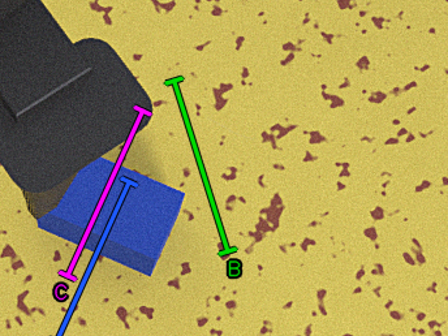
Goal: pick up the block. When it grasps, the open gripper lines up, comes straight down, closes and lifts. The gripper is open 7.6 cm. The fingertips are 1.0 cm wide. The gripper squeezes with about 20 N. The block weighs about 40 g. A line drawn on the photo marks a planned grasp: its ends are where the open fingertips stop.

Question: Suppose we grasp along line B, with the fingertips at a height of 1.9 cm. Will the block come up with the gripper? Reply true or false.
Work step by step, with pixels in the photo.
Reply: Open fingertips: (174, 80) and (227, 251)
Way in: clear.
Between the pads: nothing. They close 0.7 cm to the side of it.
Answer: false
